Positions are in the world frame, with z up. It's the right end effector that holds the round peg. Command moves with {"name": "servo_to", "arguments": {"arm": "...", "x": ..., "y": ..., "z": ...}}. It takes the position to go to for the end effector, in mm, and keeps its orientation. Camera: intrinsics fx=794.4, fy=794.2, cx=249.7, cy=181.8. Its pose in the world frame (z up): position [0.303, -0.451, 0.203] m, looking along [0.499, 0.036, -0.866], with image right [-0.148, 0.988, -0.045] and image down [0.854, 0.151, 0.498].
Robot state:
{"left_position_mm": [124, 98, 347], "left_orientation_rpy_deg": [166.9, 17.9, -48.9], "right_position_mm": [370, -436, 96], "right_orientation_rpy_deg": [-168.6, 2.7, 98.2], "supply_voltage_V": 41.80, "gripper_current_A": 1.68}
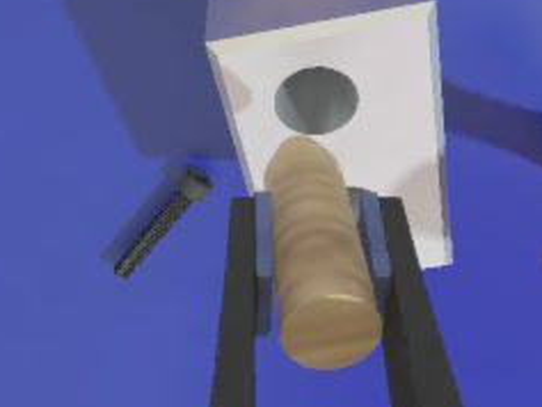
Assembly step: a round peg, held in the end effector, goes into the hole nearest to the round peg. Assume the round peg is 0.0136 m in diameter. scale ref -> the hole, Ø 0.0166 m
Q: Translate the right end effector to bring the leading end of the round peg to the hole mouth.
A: {"name": "servo_to", "arguments": {"arm": "right", "x": 366, "y": -433, "z": 81}}
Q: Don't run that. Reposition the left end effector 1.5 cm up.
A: {"name": "servo_to", "arguments": {"arm": "left", "x": 124, "y": 98, "z": 362}}
